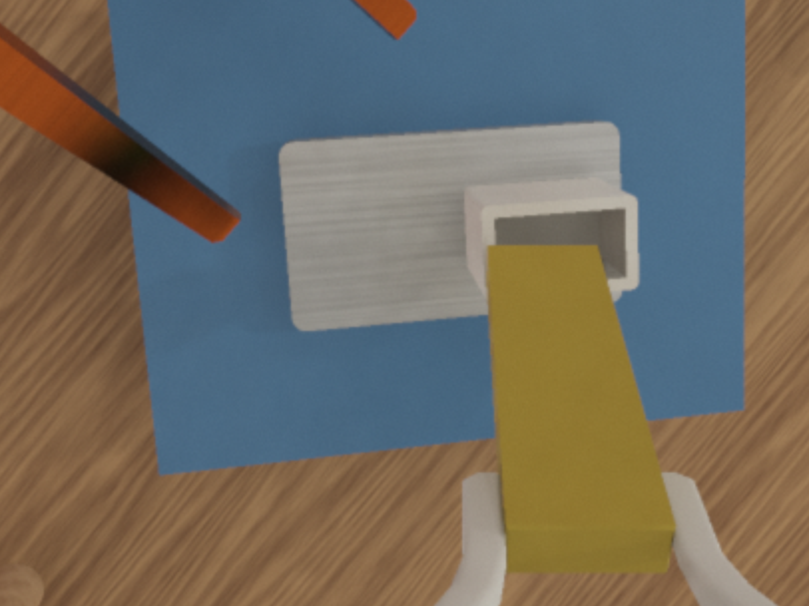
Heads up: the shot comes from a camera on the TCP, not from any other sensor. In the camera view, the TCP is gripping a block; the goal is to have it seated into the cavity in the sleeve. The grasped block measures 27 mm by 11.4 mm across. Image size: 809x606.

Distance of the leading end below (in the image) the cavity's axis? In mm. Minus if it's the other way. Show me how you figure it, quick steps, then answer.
Leading end at [540, 263], cavity at [561, 248]
Gap along the axis ≈ 3.6 mm
Pushed straight in, it lands at [537, 259]
Its miss has a component of 10.5 px down in the image
Scale that way ≈ 3.85 px/mm
Offset = 10.5 / 3.85 = 2.7 mm
So: 2.7
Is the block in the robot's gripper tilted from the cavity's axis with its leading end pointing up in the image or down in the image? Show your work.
Leading end at [540, 263]
50 mm back along its center line: [565, 412]
If it were straight, that would be at [604, 331]
The difference has a component of 86.6 px down in the image
At about 5.01 px/mm, that's 86.6 / 5.01 = 17.3 mm
Its tail end leans asin(17.3 / 50) = 20° that way, so its leading end points up in the image
So: Up
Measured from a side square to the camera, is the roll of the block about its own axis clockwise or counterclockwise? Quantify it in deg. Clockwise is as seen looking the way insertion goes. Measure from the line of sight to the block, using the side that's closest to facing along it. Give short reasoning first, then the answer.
Across its leading end, its midline runs from [488, 263] to [593, 263]
Square to the camera, that would run from [489, 271] to [592, 255]
So it's rolled about 11° clockwise
So: Clockwise, 11°
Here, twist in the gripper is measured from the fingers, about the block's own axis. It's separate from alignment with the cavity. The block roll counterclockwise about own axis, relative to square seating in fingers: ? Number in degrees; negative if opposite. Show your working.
Across its leading end, its midline runs from [488, 263] to [593, 263]
Square in the fingers, that would run from [488, 263] to [593, 263]
So it's rolled about 0°
So: 0
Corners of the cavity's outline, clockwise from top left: [494, 218], [625, 207], [626, 278], [497, 289]
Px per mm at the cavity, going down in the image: 3.8
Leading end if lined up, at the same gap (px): [565, 252]
